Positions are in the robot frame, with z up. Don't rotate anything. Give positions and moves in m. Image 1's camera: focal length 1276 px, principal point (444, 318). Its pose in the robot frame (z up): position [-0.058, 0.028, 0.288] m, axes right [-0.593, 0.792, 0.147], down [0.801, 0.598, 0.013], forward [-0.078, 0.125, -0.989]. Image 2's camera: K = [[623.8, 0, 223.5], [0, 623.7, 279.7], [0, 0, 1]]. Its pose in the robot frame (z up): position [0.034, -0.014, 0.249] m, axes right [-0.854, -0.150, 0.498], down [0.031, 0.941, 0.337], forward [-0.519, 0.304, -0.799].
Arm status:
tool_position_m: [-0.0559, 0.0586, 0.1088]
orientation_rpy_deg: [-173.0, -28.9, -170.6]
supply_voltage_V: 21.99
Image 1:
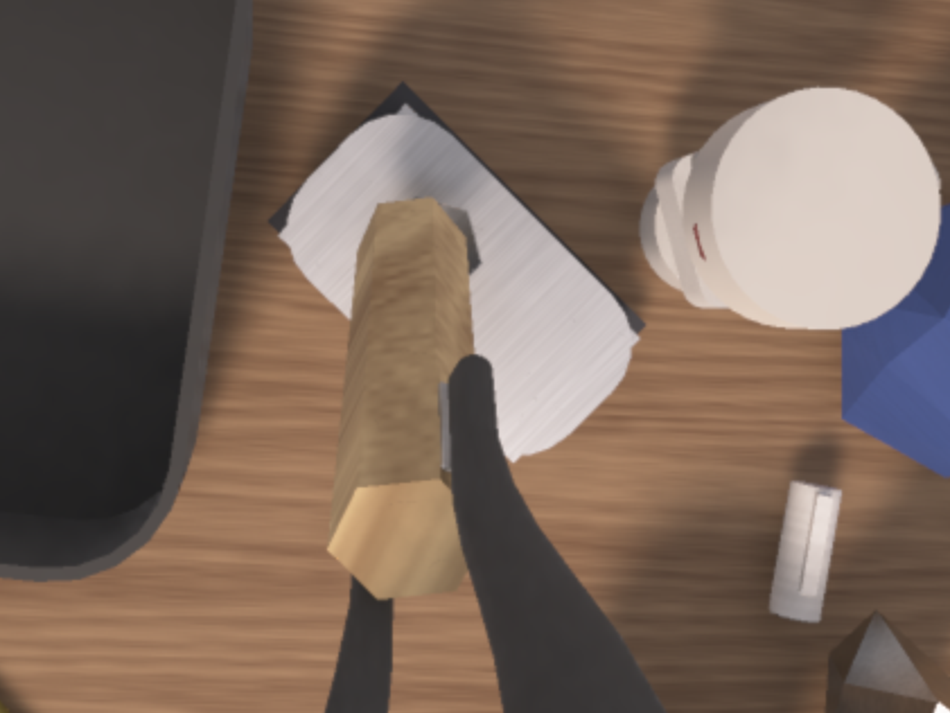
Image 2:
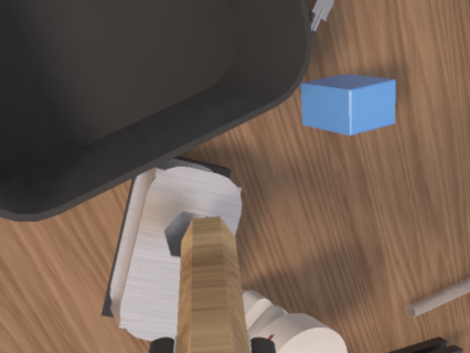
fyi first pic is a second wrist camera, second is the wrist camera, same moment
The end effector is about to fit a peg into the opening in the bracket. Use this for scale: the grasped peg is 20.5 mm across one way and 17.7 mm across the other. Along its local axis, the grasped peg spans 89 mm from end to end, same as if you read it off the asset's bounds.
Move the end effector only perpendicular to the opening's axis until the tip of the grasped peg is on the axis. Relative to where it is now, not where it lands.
[0.0006, 0.0046, 0.0000]

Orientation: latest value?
[-173.0, -28.9, -170.6]

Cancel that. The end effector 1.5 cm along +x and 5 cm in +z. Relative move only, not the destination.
[0.0150, 0.0000, 0.0500]
